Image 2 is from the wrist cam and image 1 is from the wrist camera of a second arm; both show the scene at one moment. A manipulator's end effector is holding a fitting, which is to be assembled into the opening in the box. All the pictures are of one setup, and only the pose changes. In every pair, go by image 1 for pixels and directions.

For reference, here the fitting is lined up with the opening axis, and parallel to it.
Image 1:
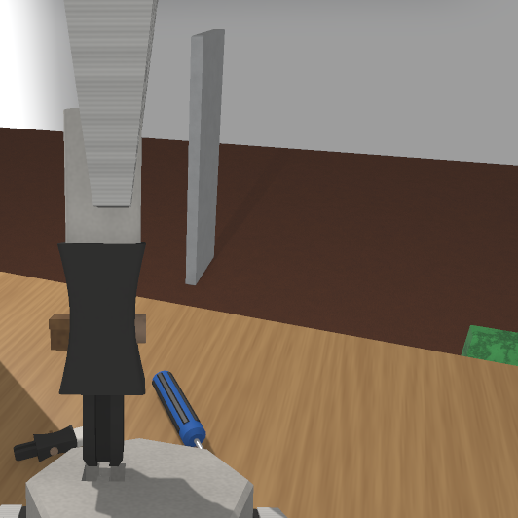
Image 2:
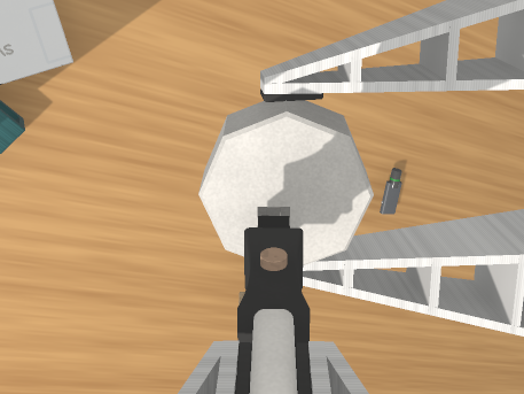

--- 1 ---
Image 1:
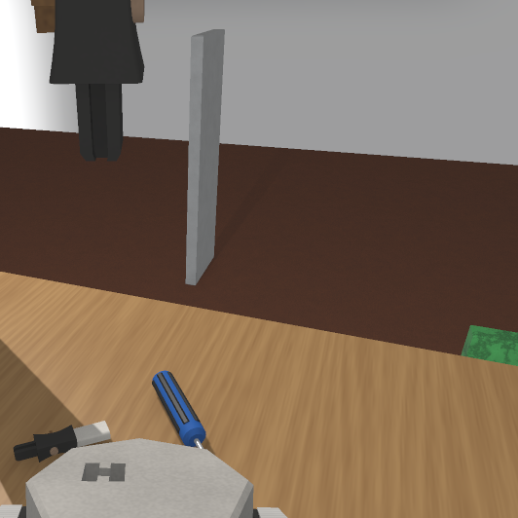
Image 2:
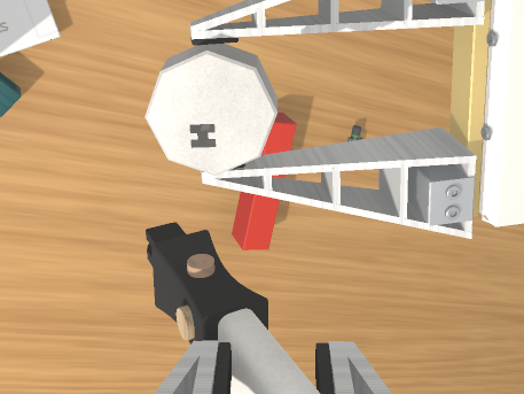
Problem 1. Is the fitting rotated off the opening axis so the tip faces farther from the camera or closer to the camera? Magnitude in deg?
28.5° farther

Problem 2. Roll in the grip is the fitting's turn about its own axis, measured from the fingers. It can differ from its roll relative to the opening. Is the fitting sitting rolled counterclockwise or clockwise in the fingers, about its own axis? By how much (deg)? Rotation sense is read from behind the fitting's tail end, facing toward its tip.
0.1° counterclockwise

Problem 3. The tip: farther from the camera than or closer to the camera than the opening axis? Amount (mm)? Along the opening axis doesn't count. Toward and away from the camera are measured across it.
4 mm farther

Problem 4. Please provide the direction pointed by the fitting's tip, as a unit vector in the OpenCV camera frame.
[0.02, 0.83, 0.56]

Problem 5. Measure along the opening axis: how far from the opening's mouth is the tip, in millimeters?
61 mm
